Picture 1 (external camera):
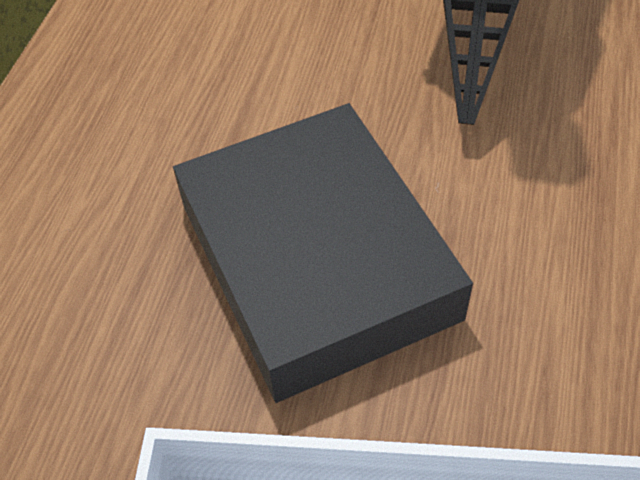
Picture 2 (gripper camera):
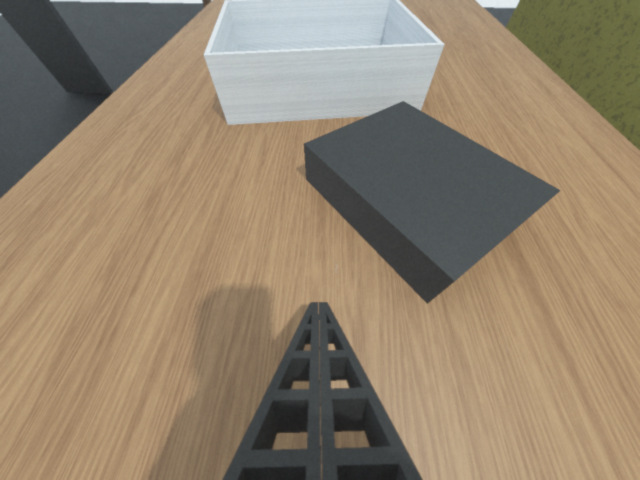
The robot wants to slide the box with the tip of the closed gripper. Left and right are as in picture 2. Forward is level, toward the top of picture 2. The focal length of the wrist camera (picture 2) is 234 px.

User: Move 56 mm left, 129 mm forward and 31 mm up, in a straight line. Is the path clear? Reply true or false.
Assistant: true
